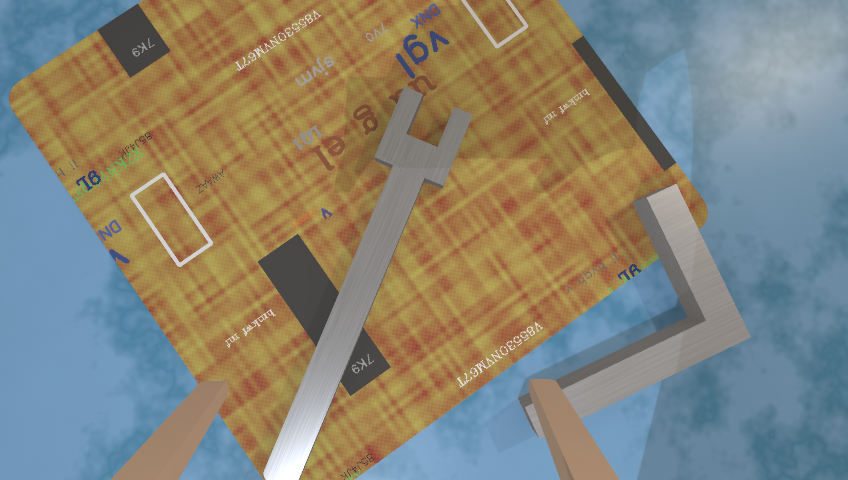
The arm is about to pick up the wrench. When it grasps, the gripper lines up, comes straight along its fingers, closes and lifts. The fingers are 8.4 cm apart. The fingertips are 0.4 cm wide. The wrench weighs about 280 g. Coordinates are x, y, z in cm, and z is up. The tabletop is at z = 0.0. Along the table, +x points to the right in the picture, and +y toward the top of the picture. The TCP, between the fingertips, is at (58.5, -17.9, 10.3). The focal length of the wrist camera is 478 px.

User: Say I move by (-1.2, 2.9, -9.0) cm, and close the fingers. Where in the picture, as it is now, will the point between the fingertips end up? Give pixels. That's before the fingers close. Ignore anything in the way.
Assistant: (367, 275)

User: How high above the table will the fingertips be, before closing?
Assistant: 1.3 cm

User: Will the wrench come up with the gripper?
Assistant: No

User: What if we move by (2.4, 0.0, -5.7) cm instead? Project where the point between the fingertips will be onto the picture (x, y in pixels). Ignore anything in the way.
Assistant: (449, 349)

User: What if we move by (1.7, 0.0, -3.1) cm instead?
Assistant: (436, 362)

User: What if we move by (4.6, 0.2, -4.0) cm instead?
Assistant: (513, 350)
